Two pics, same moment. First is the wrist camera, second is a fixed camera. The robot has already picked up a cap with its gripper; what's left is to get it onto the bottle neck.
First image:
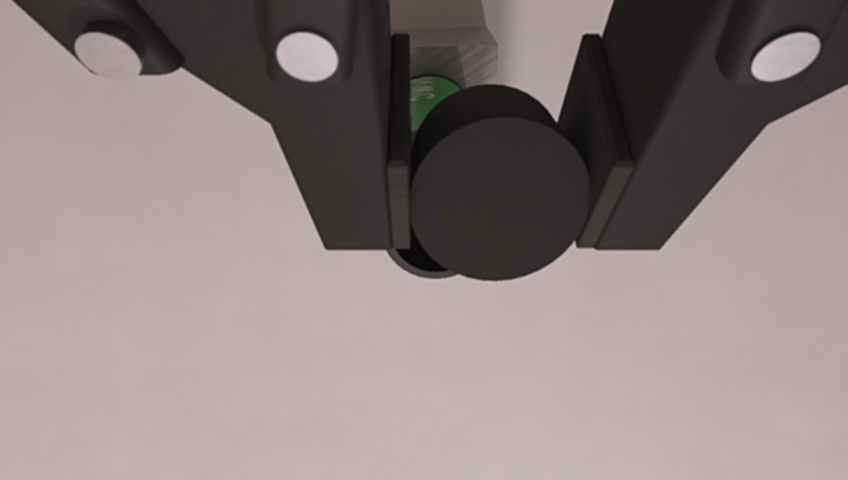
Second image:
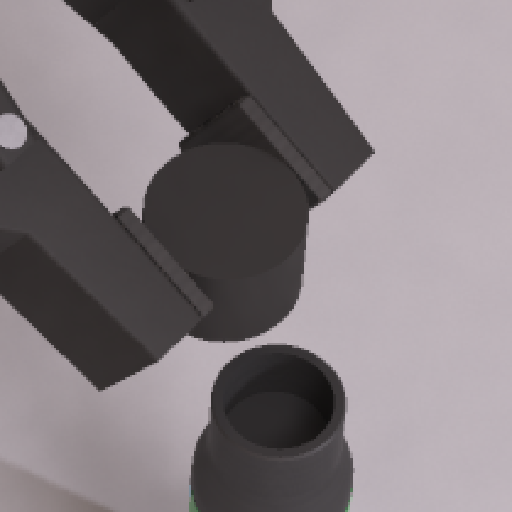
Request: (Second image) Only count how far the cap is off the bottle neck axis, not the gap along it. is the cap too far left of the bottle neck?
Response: yes
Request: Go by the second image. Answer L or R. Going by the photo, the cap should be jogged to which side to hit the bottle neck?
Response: R
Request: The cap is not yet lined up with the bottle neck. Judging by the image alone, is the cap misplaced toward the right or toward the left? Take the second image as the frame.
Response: Toward the left
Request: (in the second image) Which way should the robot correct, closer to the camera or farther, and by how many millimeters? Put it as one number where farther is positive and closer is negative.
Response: -14.9 mm
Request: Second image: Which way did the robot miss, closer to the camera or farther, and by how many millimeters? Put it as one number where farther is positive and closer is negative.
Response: +14.9 mm
